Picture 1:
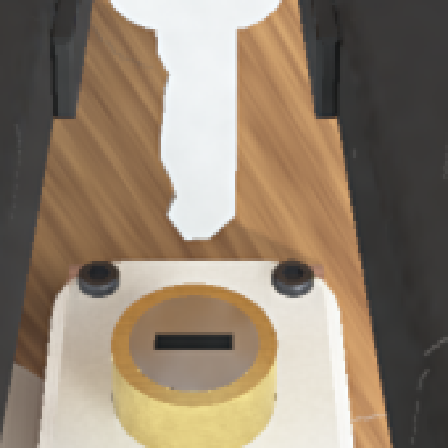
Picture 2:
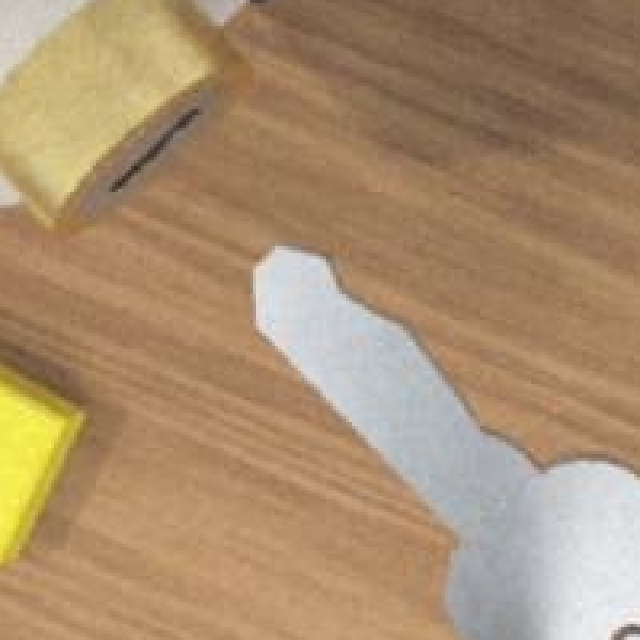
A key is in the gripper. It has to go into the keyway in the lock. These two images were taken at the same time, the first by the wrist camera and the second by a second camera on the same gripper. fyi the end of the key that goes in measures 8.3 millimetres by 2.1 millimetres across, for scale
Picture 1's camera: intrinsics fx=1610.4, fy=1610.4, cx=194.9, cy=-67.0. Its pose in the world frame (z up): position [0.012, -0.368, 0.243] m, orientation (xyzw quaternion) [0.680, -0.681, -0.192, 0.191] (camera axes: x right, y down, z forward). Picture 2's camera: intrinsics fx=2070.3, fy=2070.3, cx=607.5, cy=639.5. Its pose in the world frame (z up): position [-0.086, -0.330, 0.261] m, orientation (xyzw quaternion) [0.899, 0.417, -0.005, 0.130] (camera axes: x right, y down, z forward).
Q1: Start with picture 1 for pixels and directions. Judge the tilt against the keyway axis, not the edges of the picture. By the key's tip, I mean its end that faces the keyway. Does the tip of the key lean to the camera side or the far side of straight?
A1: It leans to the camera side, by 10°.
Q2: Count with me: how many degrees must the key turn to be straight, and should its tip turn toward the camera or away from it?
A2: 10 degrees, away from the camera.
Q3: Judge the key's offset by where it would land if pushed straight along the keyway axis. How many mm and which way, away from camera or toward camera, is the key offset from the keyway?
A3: 6.7 mm away from the camera.
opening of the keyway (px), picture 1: (194, 342)
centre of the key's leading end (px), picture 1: (196, 233)
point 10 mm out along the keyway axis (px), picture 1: (194, 274)
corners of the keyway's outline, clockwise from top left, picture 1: (155, 334), (233, 334), (233, 350), (154, 350)
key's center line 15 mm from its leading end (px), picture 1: (196, 113)
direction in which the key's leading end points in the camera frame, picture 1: [0.00, 0.93, 0.37]
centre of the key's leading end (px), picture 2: (269, 254)
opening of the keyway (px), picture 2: (153, 150)
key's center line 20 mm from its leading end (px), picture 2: (453, 450)
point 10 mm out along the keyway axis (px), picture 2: (248, 259)
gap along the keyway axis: 9.7 mm
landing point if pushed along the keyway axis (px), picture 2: (180, 153)
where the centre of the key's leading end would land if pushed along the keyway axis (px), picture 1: (196, 298)
